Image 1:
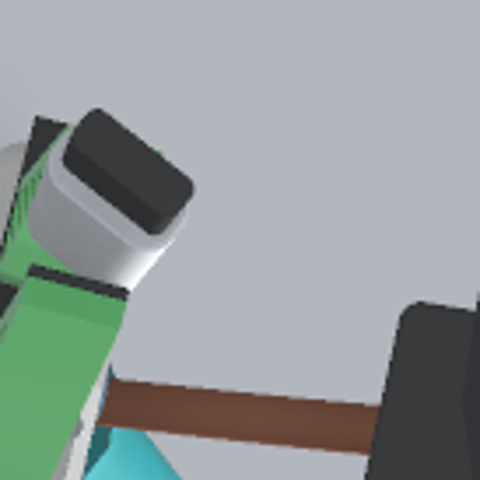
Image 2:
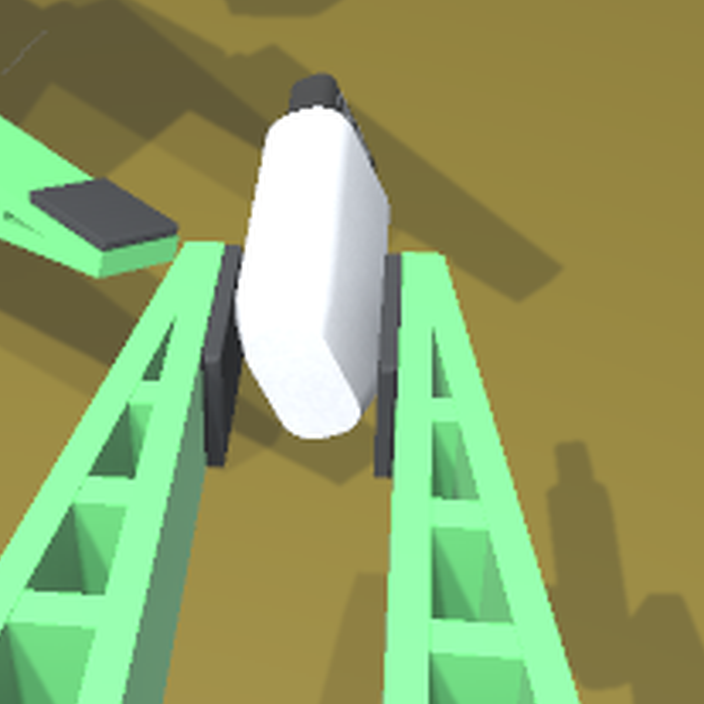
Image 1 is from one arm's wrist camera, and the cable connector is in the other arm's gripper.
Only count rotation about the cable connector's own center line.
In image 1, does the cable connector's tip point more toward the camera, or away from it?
Toward

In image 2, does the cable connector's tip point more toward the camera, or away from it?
Away

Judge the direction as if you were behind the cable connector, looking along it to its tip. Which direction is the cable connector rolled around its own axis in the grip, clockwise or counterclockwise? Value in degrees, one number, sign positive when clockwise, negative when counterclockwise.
-24

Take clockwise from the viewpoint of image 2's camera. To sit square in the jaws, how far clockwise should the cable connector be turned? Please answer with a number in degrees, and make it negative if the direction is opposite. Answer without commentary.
24
